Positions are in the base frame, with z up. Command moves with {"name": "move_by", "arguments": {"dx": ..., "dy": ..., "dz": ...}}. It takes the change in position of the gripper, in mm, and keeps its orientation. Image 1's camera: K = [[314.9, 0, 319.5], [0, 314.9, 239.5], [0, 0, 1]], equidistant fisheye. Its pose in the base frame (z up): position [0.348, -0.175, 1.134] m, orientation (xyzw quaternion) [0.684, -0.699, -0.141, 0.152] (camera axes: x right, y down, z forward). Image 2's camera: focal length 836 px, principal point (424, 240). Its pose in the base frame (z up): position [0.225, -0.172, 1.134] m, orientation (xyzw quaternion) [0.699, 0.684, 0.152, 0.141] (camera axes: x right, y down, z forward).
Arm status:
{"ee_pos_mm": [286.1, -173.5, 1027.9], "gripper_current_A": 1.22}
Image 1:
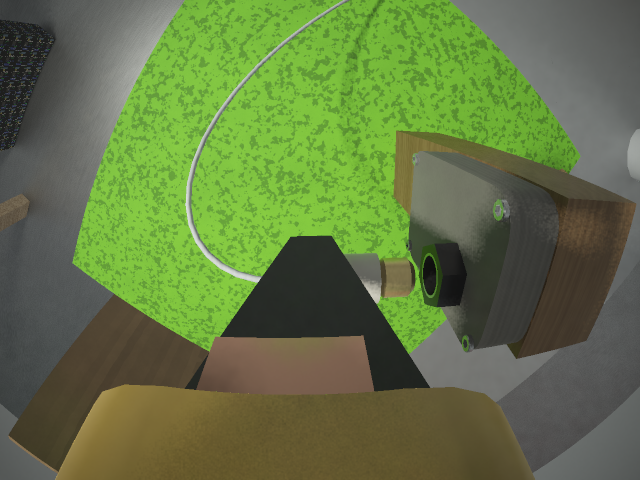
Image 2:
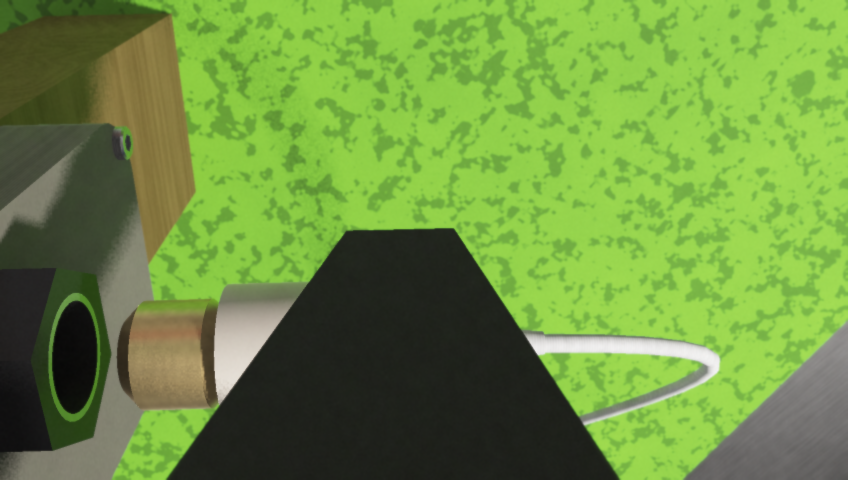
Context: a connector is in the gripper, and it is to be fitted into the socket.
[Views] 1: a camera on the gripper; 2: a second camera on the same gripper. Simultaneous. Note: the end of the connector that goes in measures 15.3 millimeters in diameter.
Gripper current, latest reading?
1.22 A
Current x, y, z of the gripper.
[286.1, -173.5, 1027.9]
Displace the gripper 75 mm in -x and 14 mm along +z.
{"name": "move_by", "arguments": {"dx": -75.0, "dy": 0.0, "dz": 14.0}}
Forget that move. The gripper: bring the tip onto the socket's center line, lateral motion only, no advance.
{"name": "move_by", "arguments": {"dx": 0.0, "dy": 0.0, "dz": -0.1}}
